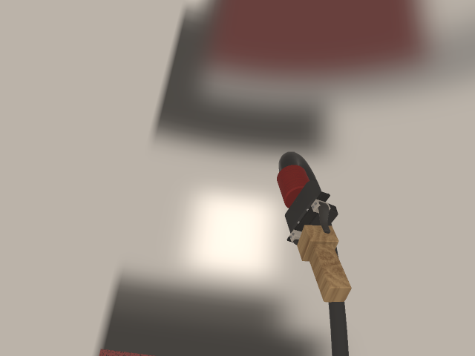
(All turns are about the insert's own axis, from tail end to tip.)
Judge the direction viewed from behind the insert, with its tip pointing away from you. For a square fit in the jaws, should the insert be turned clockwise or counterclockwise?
Counterclockwise
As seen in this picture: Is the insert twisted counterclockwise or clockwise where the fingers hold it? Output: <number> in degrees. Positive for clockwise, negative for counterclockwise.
-16
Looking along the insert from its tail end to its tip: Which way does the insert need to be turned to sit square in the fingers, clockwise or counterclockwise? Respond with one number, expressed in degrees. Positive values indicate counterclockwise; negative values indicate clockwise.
16
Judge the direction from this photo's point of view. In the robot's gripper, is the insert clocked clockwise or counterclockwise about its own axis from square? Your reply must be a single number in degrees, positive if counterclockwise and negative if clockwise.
16
